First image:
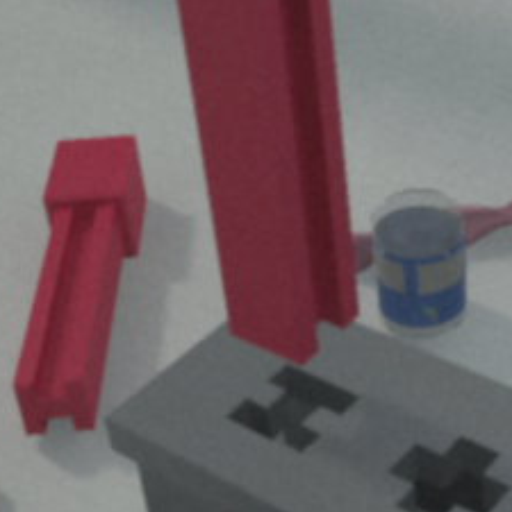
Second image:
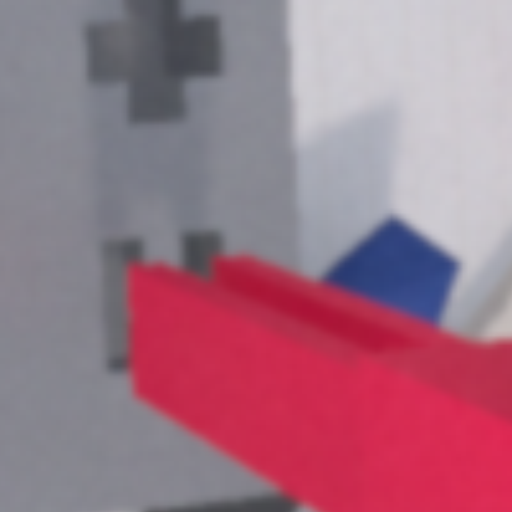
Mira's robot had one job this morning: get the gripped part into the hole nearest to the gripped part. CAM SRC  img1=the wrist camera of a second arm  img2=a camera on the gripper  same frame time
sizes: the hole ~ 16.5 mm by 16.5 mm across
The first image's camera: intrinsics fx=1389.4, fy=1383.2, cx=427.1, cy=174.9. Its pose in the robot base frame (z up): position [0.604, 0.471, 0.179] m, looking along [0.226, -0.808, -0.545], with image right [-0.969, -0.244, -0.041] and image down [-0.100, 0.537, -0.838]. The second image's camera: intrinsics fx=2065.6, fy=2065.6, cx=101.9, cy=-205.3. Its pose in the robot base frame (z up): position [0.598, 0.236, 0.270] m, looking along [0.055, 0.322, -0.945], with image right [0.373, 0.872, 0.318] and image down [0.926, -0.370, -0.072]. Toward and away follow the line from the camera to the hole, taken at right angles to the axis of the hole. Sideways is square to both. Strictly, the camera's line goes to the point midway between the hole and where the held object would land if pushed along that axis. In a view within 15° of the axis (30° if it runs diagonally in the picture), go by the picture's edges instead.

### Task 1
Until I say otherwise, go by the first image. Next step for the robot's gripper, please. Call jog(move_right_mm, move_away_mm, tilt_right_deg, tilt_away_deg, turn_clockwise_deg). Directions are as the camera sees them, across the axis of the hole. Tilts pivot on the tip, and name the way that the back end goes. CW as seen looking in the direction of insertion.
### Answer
jog(-2.0, -2.0, 0, 0, 0)
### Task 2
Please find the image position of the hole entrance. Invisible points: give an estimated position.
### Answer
(293, 406)
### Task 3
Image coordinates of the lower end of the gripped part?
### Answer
(295, 328)
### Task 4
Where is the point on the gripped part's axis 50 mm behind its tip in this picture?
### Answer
(262, 66)
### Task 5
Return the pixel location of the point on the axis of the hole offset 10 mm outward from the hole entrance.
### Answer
(288, 362)
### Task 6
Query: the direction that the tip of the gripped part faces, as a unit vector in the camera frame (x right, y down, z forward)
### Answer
[0.05, 0.84, 0.54]
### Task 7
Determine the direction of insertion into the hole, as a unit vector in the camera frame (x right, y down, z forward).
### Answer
[0.04, 0.84, 0.54]
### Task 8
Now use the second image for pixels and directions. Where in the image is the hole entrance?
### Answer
(165, 300)
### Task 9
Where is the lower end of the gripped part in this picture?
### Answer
(187, 322)
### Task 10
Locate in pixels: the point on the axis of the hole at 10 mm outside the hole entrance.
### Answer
(193, 313)
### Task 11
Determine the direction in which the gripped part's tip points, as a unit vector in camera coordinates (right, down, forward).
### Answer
[-0.32, 0.06, 0.95]
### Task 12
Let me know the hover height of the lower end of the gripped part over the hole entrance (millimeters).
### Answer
15.4 mm
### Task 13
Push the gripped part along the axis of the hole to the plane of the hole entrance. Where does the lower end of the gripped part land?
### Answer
(145, 302)
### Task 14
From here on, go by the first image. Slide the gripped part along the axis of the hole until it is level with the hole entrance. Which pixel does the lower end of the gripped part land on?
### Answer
(304, 397)
